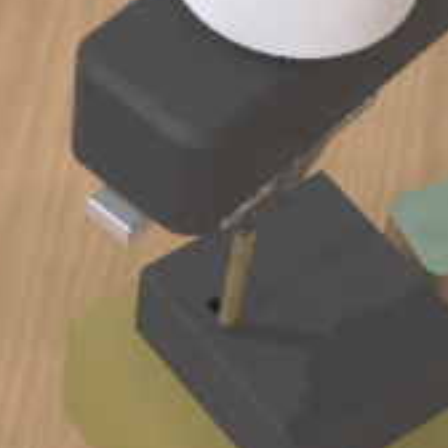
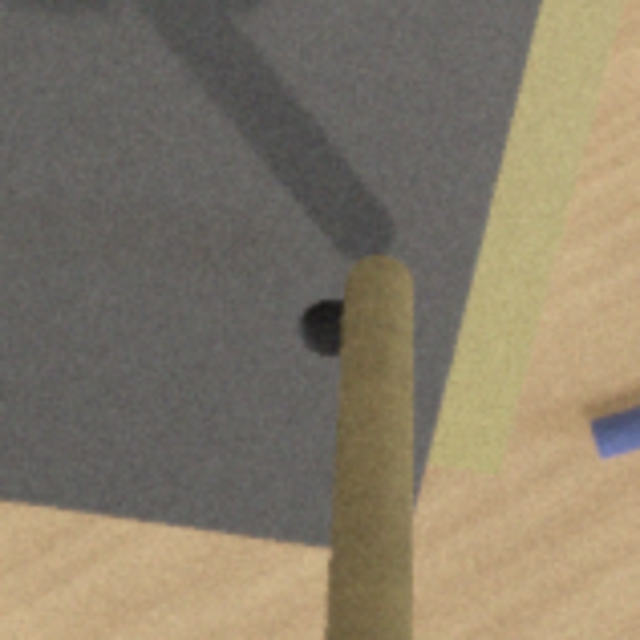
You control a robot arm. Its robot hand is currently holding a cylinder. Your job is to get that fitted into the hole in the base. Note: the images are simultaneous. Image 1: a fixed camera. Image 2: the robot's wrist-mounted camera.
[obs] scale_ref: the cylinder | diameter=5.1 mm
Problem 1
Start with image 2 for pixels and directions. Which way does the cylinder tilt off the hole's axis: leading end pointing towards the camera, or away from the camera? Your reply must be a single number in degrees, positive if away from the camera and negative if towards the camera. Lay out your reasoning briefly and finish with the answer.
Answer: If it were straight, the cylinder would be seen about 35° from end-on
It's seen about 35° from end-on
Its rear end leans 35 - 35 = 0°
So: 0
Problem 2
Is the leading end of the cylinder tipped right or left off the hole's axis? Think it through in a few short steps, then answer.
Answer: Leading end at [379, 284]
30 mm back along its center line: [370, 580]
If it were straight, that would be at [390, 578]
The difference has a component of 20.2 px left
At about 16.61 px/mm, that's 20.2 / 16.61 = 1.2 mm
Its rear end leans asin(1.2 / 30) = 2° that way, so its leading end points right
So: Right
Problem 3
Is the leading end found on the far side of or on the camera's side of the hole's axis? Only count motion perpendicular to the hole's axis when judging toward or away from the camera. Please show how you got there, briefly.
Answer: Image 2: leading end at [379, 284], hole at [332, 328]
Image 1: leading end at [228, 318], hole at [217, 305]
Let g be the gap along the axis, d the offset away from image 2's camera, and s the offset to the right in image 2
s ≈ 3.6 mm
In image 2 it looks -3.1 mm out along the axis: 0.59 g + 0.81 d - 0.02 s = -3.1
In image 1 it looks 3.6 mm across the axis (right is positive): -0.83 d - 0.56 s = 3.6
Solving: g = 4.2 mm, d = -6.8 mm
So: Camera's side
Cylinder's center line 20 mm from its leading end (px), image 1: [237, 273]
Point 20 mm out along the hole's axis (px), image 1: [224, 262]
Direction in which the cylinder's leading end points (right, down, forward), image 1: [-0.13, 0.63, 0.76]
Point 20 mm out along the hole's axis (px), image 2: [332, 507]
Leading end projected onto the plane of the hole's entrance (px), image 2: [378, 253]
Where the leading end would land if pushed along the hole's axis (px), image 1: [227, 327]
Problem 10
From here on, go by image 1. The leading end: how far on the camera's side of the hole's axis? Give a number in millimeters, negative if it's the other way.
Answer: +6.8
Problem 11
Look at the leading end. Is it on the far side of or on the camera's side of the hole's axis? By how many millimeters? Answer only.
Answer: 6.8 mm to the camera's side
